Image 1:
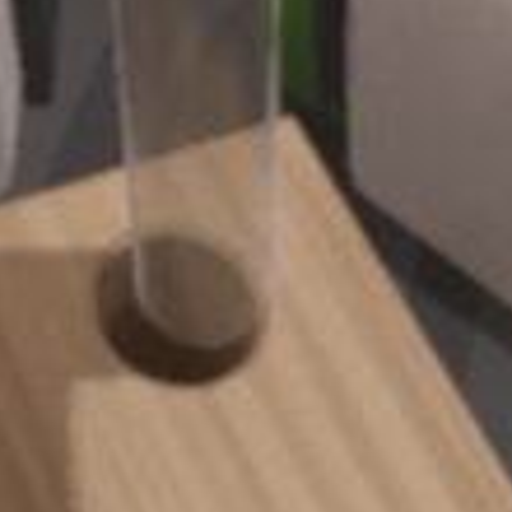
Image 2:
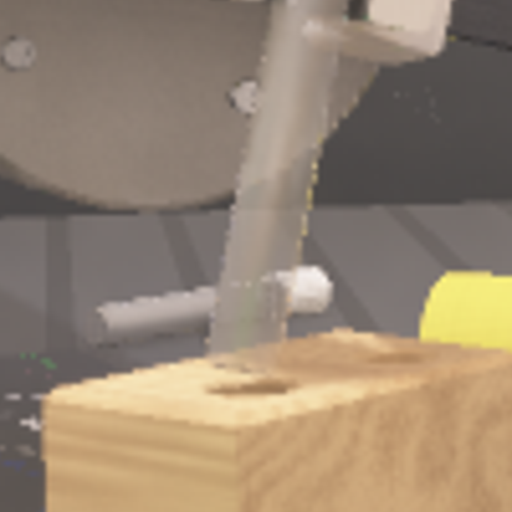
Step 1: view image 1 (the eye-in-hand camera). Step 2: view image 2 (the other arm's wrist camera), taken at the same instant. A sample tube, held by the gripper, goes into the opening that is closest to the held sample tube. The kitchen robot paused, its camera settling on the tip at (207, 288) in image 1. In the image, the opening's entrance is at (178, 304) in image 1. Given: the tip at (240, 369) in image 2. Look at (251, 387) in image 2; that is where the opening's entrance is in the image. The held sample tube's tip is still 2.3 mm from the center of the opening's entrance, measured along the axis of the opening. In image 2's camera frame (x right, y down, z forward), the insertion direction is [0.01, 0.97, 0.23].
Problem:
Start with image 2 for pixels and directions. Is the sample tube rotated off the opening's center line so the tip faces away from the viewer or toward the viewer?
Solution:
Toward
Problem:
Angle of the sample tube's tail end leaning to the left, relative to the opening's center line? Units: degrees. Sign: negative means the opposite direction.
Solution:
-12
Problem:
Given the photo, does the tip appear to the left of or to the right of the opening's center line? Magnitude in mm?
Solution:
1.3 mm left
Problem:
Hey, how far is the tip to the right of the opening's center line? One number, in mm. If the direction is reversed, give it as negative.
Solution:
-1.3
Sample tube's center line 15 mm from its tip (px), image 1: (201, 145)
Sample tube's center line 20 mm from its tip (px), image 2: (271, 206)
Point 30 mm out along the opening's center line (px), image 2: (245, 139)
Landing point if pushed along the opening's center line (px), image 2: (240, 388)
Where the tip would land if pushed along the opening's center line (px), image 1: (200, 307)
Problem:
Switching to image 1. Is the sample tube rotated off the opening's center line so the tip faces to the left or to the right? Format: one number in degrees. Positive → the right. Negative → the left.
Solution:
12
